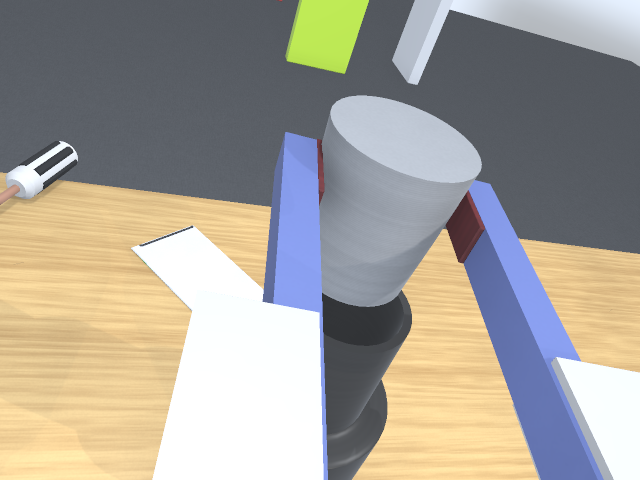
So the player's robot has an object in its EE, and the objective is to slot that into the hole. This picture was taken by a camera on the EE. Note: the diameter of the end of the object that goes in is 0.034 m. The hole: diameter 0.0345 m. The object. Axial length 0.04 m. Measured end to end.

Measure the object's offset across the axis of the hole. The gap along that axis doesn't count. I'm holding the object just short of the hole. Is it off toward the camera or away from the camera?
It's off toward the camera.
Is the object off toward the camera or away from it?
toward
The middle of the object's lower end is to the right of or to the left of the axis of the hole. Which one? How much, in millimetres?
left, 4 mm
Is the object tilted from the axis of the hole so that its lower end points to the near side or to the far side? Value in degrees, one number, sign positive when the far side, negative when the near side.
+1
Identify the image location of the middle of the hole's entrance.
(348, 298)
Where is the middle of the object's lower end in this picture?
(349, 263)
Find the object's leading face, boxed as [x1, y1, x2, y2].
[294, 226, 402, 306]
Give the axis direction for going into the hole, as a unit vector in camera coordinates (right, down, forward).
[-0.28, 0.75, 0.60]
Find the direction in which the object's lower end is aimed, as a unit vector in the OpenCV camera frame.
[-0.28, 0.74, 0.61]
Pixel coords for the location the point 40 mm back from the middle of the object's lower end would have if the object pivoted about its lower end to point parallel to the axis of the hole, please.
(405, 135)
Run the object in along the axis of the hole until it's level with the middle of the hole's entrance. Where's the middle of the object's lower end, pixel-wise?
(333, 299)
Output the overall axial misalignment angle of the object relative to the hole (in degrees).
1°
